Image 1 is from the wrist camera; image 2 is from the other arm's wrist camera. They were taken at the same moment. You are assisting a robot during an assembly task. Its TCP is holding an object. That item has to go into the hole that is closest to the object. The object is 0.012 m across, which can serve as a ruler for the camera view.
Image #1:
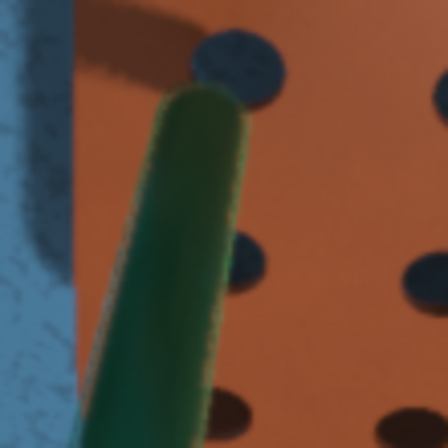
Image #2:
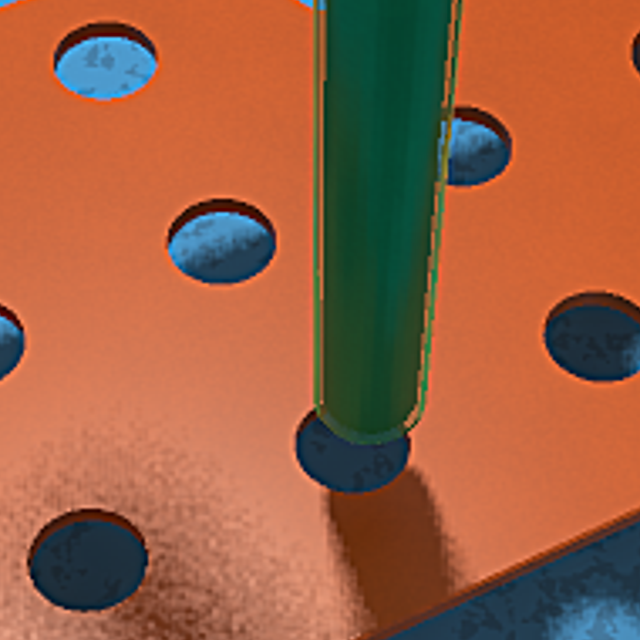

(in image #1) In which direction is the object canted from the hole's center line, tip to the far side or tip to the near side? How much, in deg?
Far side, 1 deg
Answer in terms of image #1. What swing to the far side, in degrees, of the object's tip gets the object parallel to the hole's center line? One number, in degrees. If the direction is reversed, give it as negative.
-1
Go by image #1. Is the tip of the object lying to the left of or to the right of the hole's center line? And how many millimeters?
Left, 3.1 mm
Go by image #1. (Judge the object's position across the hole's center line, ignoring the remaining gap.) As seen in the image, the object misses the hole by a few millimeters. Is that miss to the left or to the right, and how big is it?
To the left, 3.1 mm
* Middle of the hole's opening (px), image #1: [237, 72]
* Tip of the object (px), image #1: [203, 117]
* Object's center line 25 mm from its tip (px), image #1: [178, 237]
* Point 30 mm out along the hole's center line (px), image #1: [212, 206]
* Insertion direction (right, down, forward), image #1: [0.01, -0.46, 0.89]
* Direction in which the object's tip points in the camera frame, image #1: [0.01, -0.45, 0.89]
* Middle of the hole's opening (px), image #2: [352, 444]
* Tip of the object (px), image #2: [369, 402]
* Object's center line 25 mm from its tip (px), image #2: [376, 246]
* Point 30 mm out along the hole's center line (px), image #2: [362, 269]
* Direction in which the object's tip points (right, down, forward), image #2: [0.00, 0.43, 0.90]
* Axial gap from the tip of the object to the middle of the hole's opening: 11.8 mm
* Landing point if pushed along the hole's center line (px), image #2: [365, 464]
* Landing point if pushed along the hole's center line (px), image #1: [214, 69]
